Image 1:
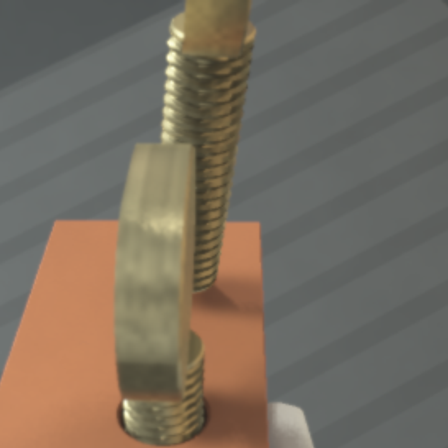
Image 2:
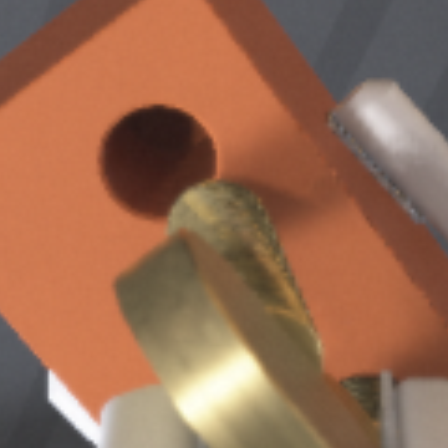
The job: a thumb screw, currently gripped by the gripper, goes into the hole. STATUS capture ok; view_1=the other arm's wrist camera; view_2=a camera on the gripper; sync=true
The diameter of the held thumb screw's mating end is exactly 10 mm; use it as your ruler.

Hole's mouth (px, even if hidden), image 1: [179, 263]
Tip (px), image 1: [183, 275]
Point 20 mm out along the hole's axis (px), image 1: [179, 137]
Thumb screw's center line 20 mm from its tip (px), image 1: [198, 147]
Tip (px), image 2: [217, 227]
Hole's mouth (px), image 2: [159, 162]
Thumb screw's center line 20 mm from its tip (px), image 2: [241, 300]
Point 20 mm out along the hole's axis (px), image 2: [148, 227]
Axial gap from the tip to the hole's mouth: 0.0028 m
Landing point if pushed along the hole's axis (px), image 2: [218, 218]
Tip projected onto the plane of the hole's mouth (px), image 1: [183, 291]
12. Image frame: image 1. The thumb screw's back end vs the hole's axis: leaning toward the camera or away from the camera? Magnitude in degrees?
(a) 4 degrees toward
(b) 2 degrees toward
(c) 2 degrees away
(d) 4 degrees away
a
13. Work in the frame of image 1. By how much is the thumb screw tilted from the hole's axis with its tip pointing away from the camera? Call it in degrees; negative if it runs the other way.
+4
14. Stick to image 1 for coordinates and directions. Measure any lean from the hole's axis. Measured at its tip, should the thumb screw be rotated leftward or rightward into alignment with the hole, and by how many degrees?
Rightward, 5°
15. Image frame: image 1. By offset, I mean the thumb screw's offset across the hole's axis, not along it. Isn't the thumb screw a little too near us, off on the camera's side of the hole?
Yes
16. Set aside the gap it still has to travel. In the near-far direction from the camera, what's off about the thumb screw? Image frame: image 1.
It's too near the camera.
